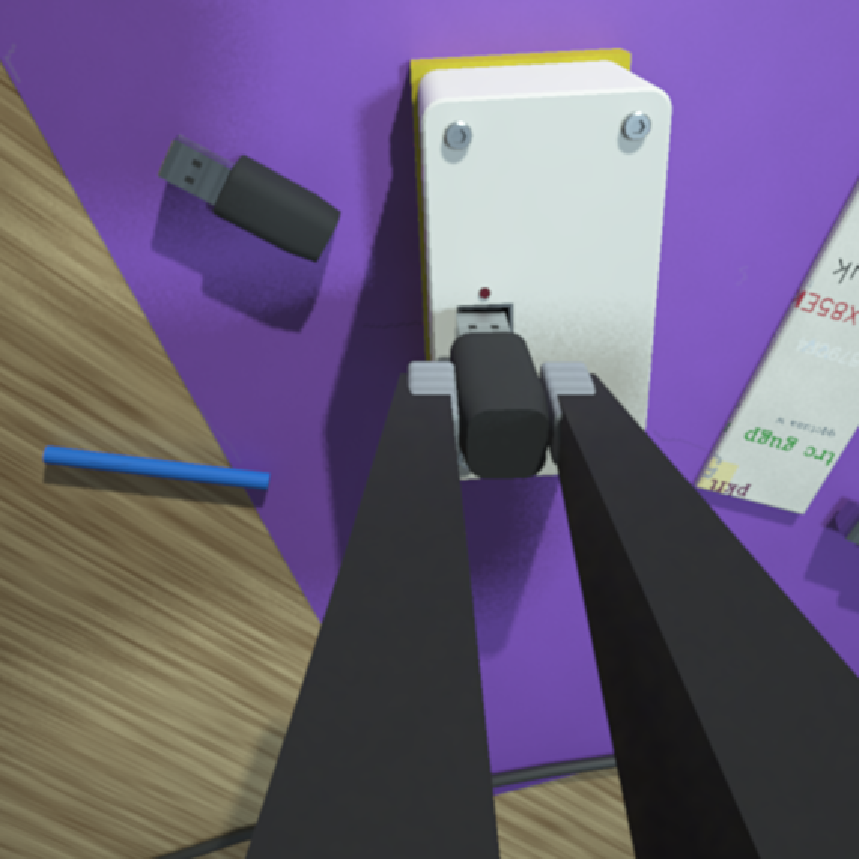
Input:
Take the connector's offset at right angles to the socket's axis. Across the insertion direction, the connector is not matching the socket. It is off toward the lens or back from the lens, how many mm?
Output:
Toward the lens, 1 mm.

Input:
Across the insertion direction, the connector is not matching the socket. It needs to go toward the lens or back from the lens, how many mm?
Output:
Back from the lens, 1 mm.

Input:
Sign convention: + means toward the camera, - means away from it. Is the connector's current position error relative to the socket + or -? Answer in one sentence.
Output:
The error is +.

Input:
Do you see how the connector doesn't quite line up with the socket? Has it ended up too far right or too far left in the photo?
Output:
It's ended up too far left.

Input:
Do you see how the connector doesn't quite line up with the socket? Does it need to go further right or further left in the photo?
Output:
It needs to go further right.
